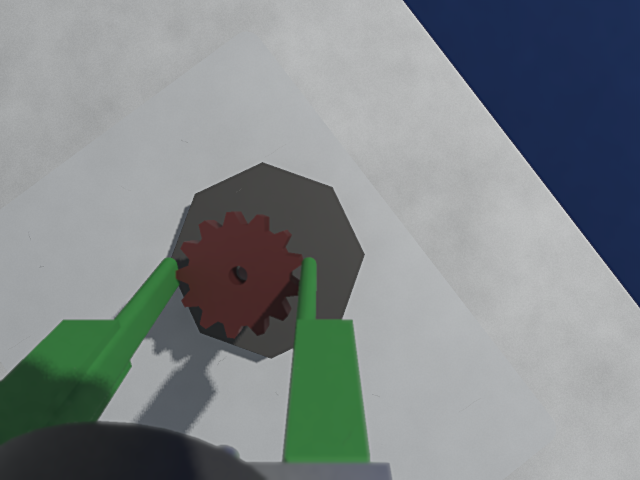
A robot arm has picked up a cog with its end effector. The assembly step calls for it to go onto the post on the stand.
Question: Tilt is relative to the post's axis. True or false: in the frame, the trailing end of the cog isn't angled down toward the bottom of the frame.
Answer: False
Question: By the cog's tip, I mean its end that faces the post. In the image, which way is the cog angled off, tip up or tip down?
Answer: Tip up
